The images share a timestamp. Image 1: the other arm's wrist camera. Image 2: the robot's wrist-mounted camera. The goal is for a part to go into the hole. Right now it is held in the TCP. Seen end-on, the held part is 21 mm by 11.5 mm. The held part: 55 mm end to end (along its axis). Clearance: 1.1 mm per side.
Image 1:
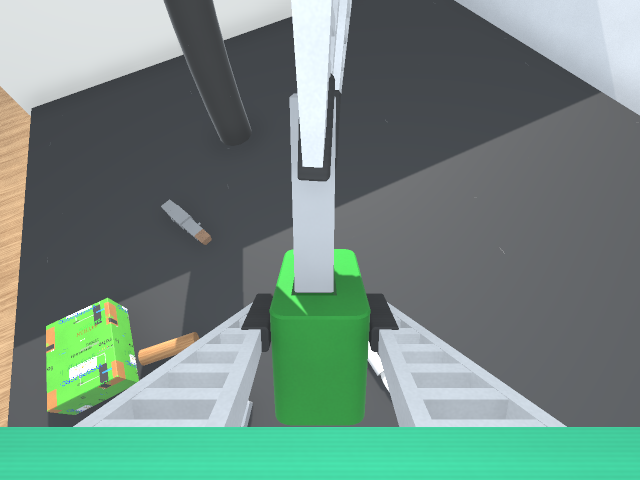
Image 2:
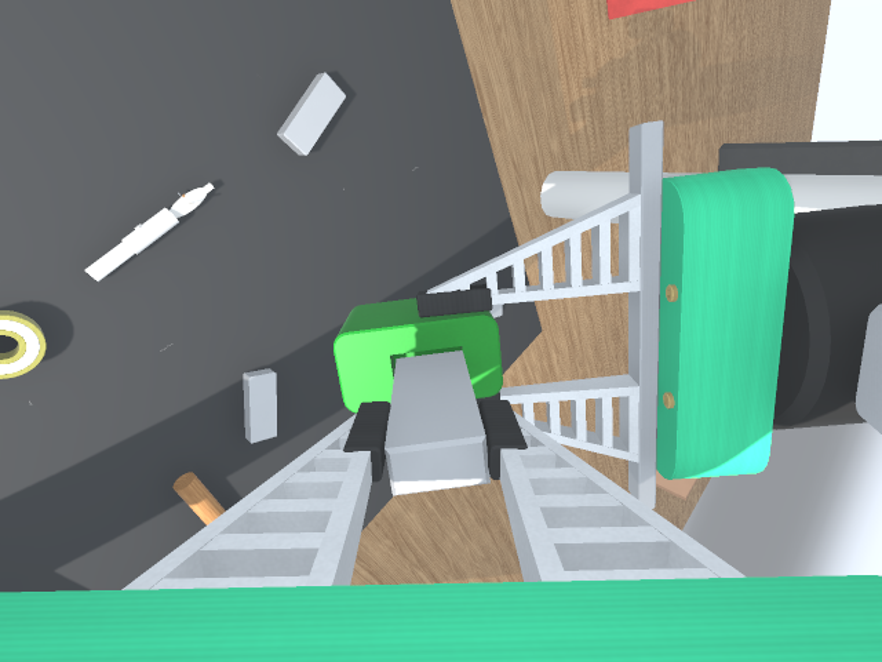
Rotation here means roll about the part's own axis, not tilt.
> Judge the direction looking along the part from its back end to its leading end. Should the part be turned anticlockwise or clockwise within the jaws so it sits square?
Clockwise
